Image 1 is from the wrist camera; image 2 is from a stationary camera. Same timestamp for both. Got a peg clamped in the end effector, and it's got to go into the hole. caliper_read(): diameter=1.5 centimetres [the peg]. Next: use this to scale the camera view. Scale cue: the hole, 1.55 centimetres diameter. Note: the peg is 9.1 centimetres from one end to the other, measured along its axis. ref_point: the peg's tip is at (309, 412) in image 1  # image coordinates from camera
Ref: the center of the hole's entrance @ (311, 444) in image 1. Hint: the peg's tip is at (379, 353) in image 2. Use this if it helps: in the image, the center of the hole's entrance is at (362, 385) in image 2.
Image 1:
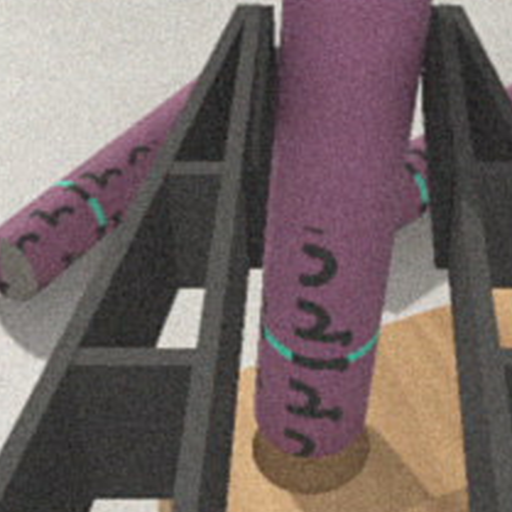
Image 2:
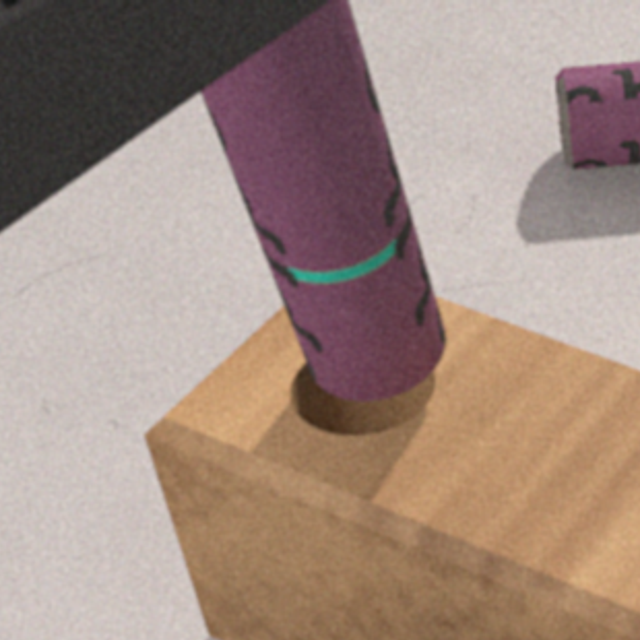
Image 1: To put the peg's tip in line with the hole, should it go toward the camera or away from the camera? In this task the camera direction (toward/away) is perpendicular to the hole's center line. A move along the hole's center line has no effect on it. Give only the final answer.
toward
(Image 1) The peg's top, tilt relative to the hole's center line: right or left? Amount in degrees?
right, 5°
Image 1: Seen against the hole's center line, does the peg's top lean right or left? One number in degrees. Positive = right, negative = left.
5
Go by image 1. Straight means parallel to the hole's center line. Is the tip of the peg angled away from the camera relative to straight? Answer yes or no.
yes
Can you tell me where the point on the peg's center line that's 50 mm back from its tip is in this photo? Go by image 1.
(342, 129)
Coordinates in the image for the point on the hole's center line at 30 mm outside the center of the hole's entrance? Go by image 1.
(308, 265)
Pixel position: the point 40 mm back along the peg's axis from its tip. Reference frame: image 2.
(281, 65)
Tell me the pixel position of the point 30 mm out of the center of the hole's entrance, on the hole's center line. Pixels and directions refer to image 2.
(315, 152)
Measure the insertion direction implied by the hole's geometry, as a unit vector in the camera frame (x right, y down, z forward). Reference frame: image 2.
[0.00, 0.68, 0.73]
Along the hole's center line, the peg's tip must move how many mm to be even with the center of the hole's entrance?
3.0 mm
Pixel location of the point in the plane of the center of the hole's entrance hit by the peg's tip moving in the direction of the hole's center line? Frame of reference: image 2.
(383, 374)
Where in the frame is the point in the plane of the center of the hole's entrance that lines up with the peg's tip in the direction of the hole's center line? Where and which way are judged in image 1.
(309, 428)
